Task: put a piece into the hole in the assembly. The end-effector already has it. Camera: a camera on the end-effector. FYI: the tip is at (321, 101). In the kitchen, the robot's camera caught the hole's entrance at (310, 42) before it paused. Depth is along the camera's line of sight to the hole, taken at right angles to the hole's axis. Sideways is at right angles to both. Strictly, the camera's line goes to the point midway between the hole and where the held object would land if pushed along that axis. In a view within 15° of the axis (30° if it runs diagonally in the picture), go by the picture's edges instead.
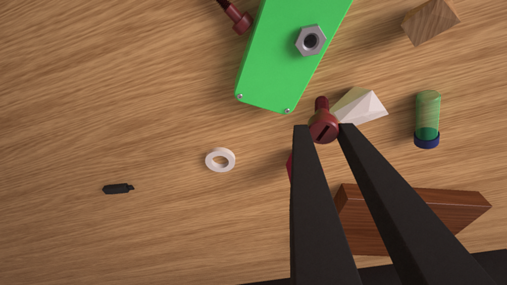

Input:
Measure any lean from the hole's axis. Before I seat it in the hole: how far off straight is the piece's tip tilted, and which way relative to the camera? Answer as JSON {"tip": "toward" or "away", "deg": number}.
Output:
{"tip": "away", "deg": 8}
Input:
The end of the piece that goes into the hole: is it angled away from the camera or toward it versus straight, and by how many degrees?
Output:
Away from the camera, 8°
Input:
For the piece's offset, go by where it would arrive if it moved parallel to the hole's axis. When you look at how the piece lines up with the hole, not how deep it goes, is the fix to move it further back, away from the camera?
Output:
No
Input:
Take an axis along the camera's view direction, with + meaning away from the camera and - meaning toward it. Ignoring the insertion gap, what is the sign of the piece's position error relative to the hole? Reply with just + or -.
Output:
+
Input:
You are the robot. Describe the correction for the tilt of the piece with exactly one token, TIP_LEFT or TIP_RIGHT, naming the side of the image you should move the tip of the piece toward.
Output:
TIP_LEFT
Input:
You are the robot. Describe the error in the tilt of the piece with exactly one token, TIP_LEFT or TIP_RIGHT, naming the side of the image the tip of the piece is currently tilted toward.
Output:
TIP_RIGHT
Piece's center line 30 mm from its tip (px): (322, 130)
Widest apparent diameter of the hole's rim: 15 px
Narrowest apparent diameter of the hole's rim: 12 px
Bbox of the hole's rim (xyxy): [304, 35, 317, 48]
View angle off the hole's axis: 21°
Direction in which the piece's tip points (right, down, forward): [0.21, -0.62, 0.75]
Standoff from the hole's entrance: 37.8 mm
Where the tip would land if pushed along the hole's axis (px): (309, 75)
